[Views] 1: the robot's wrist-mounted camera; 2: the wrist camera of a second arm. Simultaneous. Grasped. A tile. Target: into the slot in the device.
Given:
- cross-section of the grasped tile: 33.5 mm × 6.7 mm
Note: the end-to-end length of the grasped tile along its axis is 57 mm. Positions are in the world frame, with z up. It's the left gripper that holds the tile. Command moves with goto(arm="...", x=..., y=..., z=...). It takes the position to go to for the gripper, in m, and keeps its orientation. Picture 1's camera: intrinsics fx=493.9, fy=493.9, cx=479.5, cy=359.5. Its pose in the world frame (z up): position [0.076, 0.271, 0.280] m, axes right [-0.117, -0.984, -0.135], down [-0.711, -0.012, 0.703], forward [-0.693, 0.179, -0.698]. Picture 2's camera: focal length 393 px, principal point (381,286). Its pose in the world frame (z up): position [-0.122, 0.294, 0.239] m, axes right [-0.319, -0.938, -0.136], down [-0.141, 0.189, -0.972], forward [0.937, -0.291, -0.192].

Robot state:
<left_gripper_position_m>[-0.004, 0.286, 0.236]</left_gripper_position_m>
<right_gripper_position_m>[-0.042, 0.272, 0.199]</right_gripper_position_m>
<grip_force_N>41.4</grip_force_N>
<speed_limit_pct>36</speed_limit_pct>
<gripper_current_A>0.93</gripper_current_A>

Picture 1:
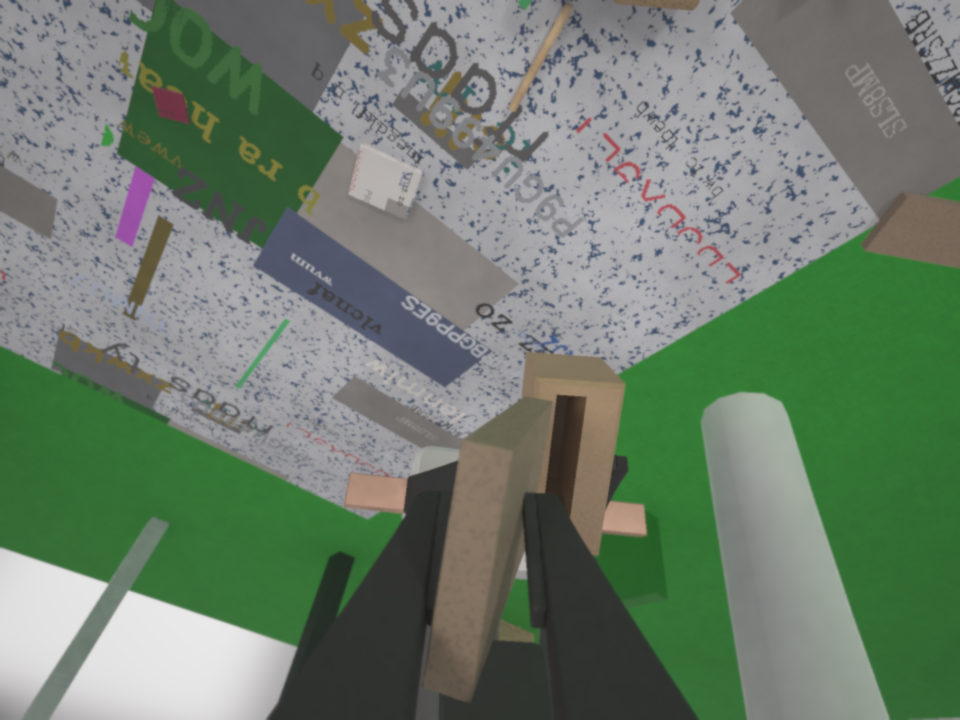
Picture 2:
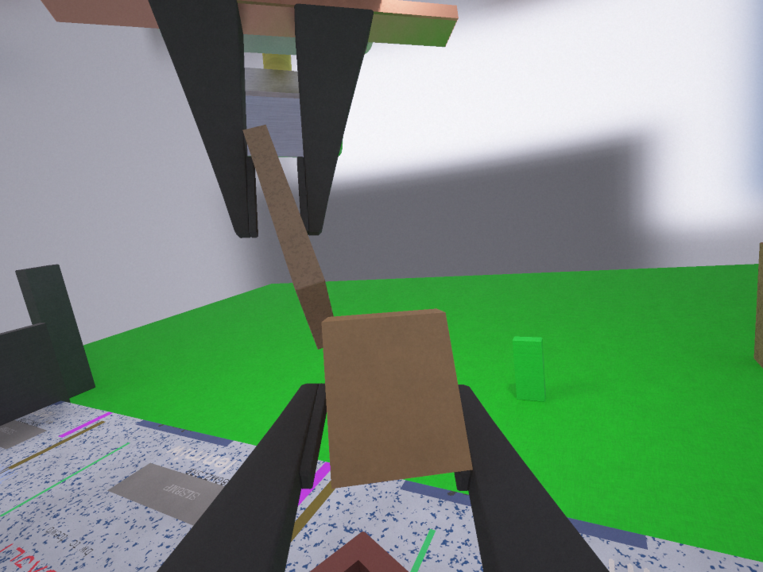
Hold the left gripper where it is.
goto(arm="left", x=-0.004, y=0.286, z=0.236)
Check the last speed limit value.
36%
